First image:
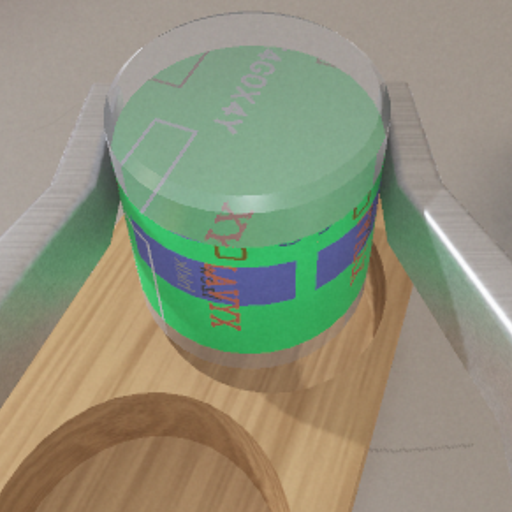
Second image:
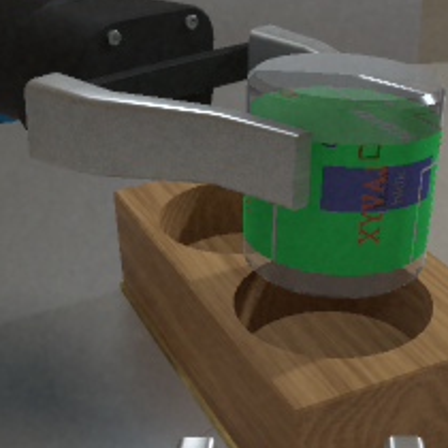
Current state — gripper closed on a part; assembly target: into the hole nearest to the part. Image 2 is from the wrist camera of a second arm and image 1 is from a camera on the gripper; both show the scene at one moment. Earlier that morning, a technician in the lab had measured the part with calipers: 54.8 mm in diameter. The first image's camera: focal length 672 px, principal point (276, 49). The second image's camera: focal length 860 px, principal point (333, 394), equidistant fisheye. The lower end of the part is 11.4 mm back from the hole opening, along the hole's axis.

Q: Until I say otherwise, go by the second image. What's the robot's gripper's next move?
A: Tilt the part's back end 2° left and 3° towards the camera, pivoting on its bottom. Move the part 5.8 mm towards the camera. Then guide it straight in.
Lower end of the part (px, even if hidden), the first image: (254, 260)
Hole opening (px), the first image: (269, 273)
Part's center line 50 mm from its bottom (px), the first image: (248, 115)
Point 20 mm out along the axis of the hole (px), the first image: (273, 226)
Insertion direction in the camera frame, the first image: [-0.06, 0.77, 0.63]
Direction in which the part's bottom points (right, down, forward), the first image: [0.00, 0.77, 0.63]
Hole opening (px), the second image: (333, 299)
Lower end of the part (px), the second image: (333, 257)
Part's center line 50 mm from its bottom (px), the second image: (345, 98)
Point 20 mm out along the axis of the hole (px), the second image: (335, 241)
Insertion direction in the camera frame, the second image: [-0.03, 0.78, 0.62]
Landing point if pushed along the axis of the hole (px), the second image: (332, 289)
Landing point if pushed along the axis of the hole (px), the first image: (252, 286)

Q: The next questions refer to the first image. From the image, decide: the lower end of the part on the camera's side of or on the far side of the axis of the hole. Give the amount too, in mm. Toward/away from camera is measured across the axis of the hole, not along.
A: Camera's side, 4.2 mm
